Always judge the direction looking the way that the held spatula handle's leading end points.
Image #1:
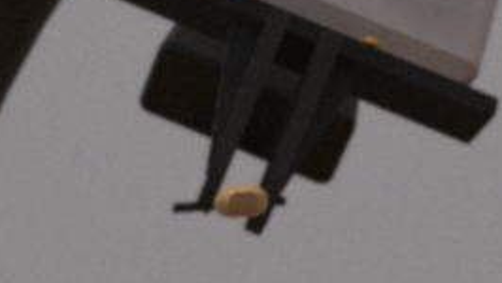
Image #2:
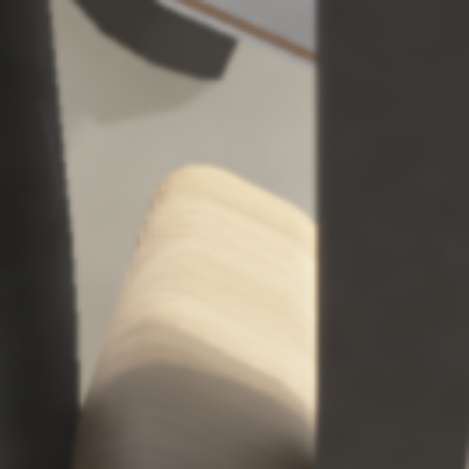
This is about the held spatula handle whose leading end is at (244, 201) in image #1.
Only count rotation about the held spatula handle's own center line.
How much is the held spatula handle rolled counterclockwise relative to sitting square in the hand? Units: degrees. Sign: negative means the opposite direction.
-26
